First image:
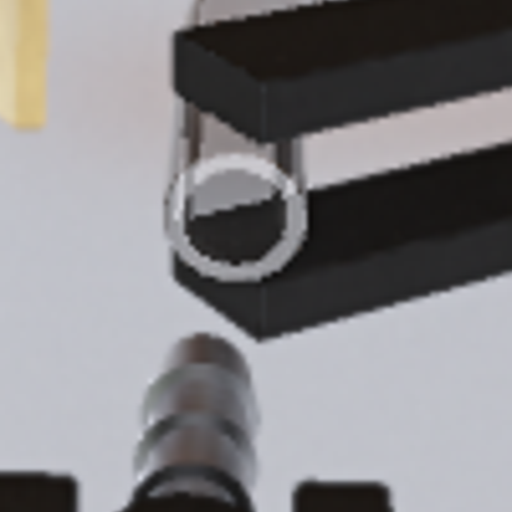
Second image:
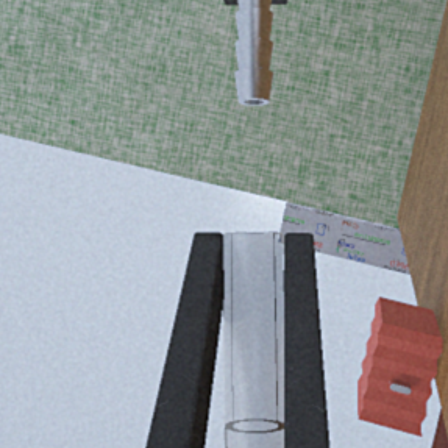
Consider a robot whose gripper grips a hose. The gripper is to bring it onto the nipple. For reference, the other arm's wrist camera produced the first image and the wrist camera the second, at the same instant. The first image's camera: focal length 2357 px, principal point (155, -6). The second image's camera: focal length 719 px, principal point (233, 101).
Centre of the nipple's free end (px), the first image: (204, 374)
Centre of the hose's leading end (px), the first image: (235, 217)
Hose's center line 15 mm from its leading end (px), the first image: (236, 144)
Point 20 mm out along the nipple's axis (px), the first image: (214, 254)
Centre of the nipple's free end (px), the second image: (253, 102)
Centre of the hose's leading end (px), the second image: (252, 232)
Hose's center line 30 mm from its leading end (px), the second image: (254, 394)
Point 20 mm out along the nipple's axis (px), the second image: (253, 198)
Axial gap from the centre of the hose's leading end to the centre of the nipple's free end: 26.9 mm
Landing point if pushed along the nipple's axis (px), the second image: (253, 100)
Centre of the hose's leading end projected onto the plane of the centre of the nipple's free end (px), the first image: (224, 374)
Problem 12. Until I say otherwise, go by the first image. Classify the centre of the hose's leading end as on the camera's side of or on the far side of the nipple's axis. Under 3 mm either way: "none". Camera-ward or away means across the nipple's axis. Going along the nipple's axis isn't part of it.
none
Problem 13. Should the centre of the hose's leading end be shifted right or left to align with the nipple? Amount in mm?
Left, 1.4 mm
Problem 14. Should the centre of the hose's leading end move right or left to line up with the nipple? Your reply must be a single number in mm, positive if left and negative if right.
1.4
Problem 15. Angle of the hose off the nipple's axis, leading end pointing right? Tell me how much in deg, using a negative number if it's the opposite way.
1
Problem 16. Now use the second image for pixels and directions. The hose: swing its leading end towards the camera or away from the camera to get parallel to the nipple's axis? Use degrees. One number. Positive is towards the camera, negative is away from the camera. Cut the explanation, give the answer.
-1
